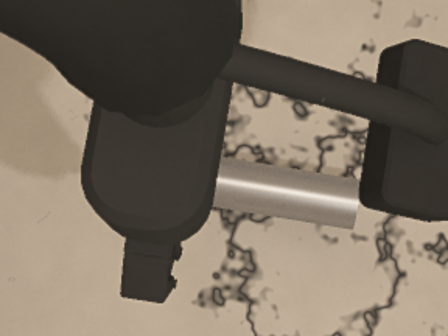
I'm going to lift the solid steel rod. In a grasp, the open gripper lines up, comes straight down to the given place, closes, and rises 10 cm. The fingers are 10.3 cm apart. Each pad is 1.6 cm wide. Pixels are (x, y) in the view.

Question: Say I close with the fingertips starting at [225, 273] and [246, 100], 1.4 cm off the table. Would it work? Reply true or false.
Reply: true
